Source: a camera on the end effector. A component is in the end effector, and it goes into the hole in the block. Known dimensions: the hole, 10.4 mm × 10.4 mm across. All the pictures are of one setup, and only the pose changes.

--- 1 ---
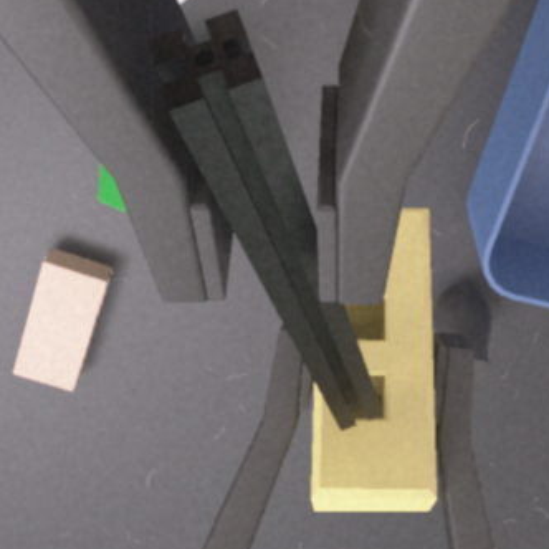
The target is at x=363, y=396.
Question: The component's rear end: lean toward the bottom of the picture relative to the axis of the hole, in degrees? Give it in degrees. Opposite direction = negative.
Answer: -4.0
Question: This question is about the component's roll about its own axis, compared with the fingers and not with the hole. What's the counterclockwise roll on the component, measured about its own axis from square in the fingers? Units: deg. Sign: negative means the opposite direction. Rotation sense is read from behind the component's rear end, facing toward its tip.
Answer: 19.3
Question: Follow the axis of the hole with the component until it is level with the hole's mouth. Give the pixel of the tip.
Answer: x=354, y=412

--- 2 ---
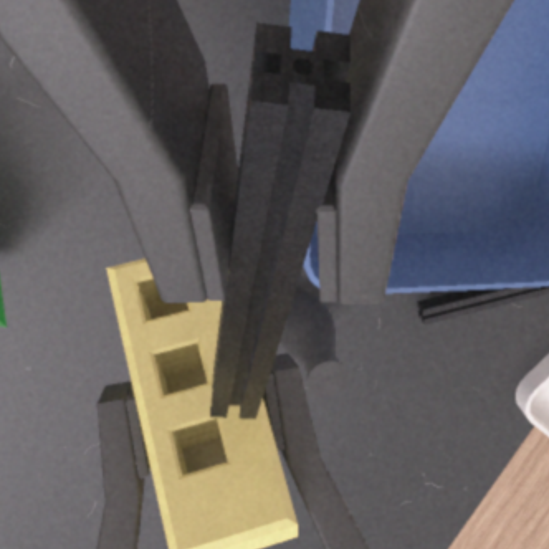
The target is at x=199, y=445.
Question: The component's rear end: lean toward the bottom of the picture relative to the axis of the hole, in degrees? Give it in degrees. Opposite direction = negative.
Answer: -2.1
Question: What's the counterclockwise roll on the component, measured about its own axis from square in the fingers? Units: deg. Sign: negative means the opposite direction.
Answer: 0.3
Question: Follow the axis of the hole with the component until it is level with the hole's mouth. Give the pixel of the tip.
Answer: x=237, y=407
